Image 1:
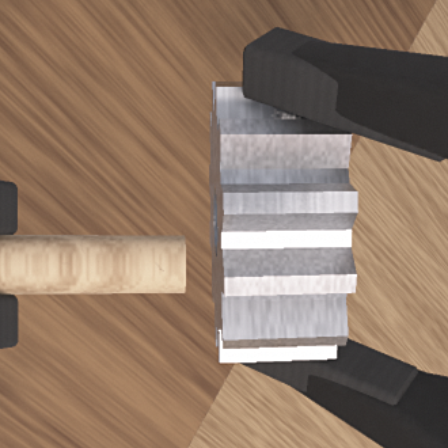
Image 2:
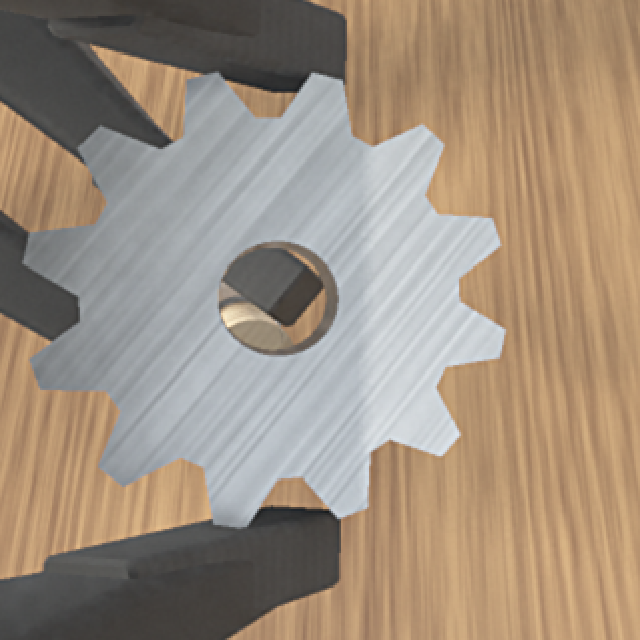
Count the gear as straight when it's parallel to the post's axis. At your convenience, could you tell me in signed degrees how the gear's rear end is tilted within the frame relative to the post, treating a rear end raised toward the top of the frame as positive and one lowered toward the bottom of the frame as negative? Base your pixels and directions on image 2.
+2°
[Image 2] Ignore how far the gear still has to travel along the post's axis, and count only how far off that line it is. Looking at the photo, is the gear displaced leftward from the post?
No
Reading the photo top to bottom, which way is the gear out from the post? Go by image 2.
Toward the top
